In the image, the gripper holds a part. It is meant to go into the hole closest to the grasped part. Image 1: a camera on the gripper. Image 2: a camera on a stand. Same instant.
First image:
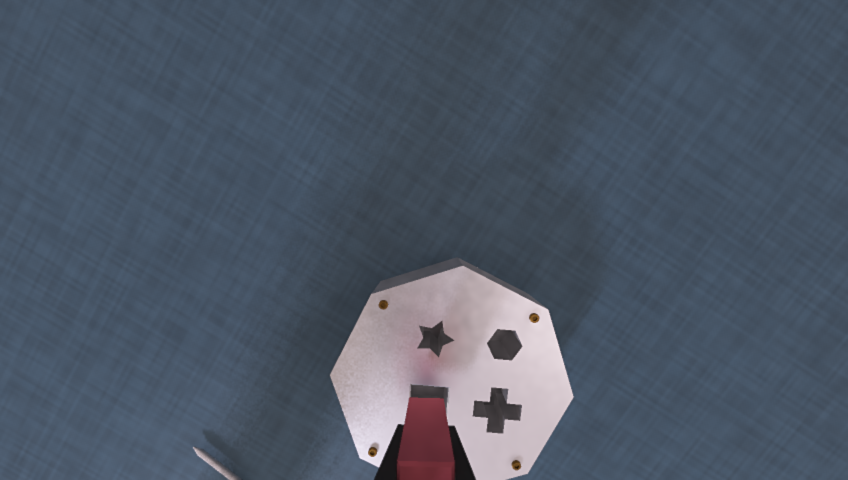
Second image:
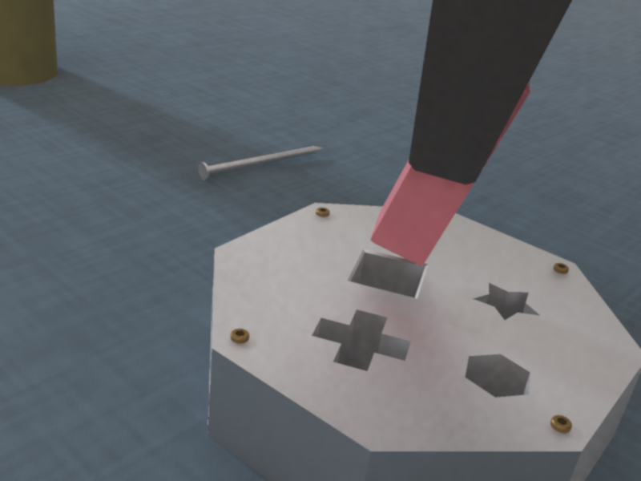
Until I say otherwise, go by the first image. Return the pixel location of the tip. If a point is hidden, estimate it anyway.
[426, 416]
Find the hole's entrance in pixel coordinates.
[428, 404]
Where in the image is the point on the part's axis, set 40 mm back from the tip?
[425, 462]
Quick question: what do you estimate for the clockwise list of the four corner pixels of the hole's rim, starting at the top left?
[411, 385], [448, 388], [445, 423], [408, 420]
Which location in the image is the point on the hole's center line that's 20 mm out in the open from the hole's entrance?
[428, 434]
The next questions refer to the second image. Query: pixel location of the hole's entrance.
[389, 272]
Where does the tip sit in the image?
[398, 241]
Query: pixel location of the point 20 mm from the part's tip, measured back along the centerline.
[431, 185]
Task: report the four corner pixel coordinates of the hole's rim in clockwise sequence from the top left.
[365, 250], [425, 264], [415, 296], [350, 280]
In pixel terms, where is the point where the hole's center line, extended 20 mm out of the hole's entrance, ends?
[400, 211]
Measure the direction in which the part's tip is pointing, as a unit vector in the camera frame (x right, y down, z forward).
[-0.40, 0.76, 0.51]
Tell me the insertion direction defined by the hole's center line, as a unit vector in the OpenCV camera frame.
[-0.12, 0.86, 0.50]
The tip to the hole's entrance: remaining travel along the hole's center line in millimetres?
10.0 mm
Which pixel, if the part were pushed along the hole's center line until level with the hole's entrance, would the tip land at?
[392, 271]
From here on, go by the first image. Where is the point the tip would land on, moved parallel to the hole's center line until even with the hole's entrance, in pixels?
[426, 402]
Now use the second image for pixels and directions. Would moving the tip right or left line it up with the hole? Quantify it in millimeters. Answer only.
Left, 1.1 mm
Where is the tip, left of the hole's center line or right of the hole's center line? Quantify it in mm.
Right, 1.1 mm
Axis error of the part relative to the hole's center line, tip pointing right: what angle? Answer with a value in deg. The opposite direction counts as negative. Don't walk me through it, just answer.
-17.1
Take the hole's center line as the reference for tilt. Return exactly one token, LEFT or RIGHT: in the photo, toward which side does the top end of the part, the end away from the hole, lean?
RIGHT
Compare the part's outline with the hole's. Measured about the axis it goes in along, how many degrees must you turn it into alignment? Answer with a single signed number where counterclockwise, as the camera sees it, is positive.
-4.0 degrees
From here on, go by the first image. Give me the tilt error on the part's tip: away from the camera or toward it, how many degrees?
Away from the camera, 17.1°
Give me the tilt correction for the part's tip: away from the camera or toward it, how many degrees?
Toward the camera, 17.1°
